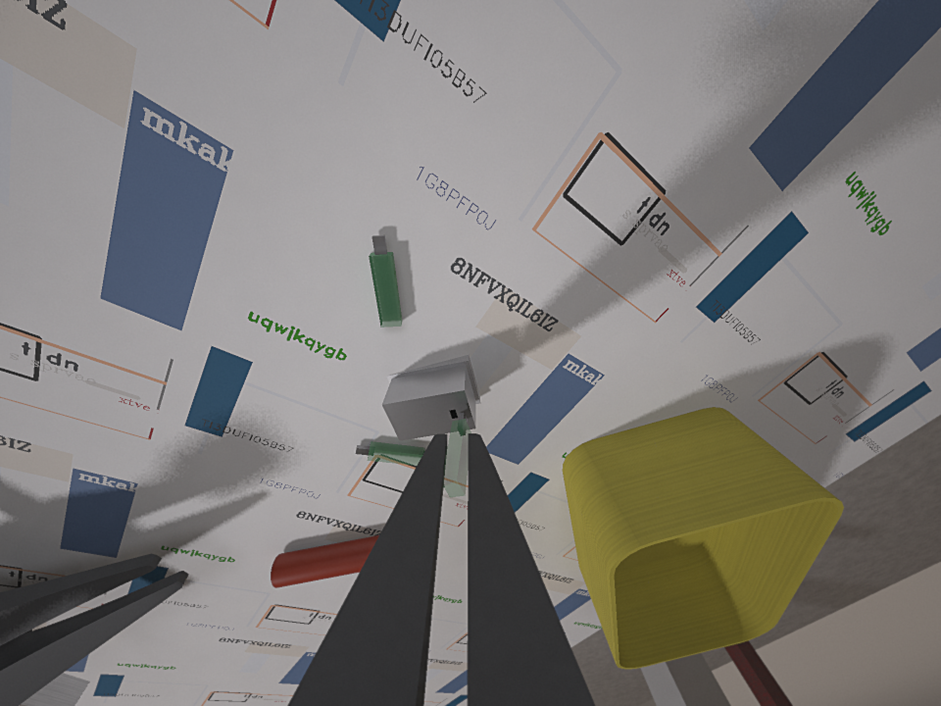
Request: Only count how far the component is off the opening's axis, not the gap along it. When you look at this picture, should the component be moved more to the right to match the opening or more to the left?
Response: left
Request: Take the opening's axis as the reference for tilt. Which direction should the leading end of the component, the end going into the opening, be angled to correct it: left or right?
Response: left
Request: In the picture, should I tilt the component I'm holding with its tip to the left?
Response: Yes
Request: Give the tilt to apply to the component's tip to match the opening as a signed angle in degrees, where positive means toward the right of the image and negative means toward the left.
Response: -3.9°
